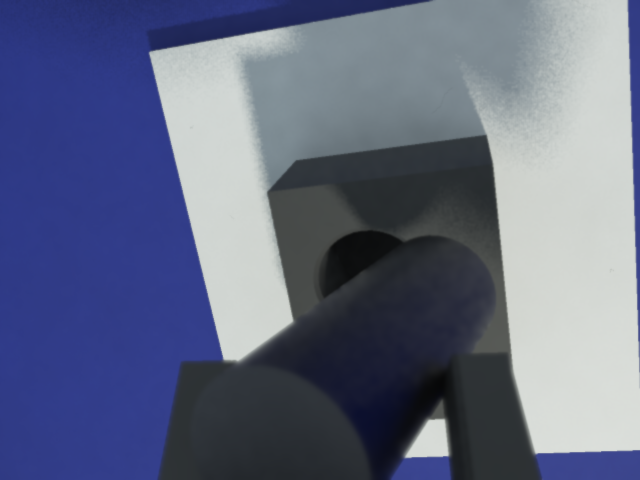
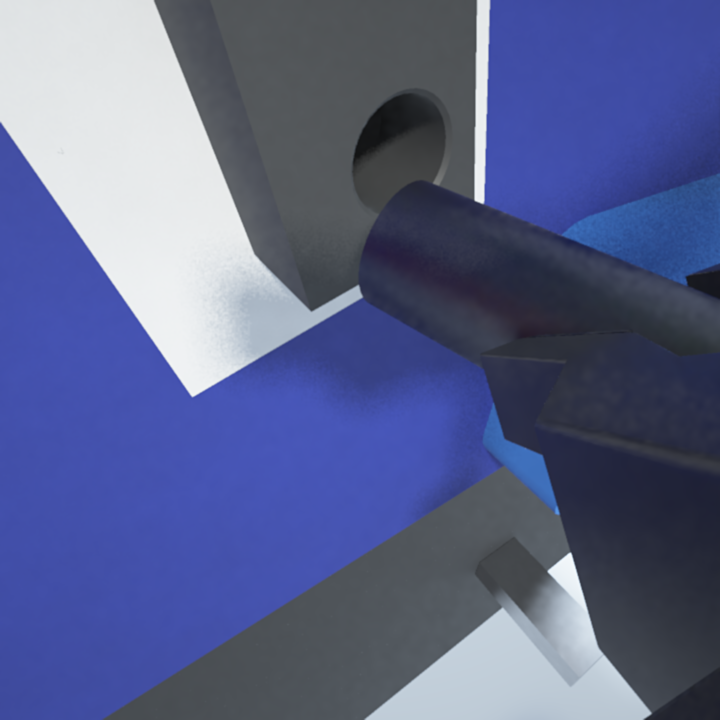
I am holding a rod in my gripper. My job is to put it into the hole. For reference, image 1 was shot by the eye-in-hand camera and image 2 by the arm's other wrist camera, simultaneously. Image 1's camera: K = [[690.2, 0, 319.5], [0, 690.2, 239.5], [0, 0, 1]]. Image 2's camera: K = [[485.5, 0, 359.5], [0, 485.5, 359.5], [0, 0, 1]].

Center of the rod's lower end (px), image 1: [435, 294]
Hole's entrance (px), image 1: [370, 282]
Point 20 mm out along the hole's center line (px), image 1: [359, 320]
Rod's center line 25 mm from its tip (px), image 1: [392, 339]
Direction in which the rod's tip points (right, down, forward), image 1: [0.43, -0.23, 0.87]
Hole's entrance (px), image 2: [404, 159]
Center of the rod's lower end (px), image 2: [401, 246]
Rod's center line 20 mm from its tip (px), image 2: [496, 292]
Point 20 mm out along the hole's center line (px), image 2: [469, 192]
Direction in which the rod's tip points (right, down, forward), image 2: [-0.76, -0.49, 0.43]
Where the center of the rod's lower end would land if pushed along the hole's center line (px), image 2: [345, 208]
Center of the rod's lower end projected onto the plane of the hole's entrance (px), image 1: [437, 259]
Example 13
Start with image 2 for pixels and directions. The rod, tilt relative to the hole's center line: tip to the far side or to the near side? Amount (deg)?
15° to the near side
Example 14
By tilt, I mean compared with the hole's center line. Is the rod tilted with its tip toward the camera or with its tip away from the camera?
It's tilted 15° with its tip toward the camera.
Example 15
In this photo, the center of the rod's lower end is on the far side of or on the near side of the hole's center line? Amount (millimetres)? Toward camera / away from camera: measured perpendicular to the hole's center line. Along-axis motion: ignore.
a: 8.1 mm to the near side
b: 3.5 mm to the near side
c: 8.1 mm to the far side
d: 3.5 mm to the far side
a
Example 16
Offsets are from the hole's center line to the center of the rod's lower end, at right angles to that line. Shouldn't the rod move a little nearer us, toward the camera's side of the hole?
No
